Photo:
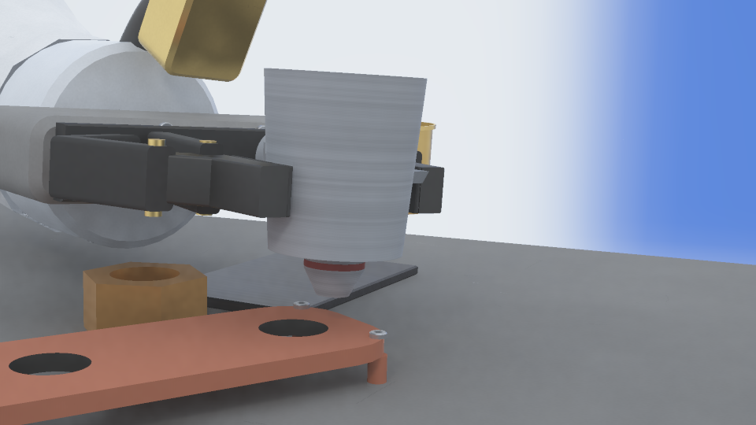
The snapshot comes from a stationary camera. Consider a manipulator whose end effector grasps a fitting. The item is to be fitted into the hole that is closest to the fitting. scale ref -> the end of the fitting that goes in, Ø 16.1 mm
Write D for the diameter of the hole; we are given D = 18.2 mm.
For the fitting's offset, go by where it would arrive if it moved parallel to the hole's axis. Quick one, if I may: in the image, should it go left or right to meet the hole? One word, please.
left
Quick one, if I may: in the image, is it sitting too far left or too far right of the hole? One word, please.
right
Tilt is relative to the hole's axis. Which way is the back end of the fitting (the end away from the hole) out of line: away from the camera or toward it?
Away from the camera
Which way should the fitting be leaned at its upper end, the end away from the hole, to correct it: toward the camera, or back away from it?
Toward the camera
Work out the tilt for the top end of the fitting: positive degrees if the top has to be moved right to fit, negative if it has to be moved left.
-2°
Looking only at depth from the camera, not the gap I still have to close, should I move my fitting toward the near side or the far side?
Toward the near side.
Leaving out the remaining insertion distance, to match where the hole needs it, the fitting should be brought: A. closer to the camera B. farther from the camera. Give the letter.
A
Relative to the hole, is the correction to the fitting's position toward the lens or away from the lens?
Toward the lens
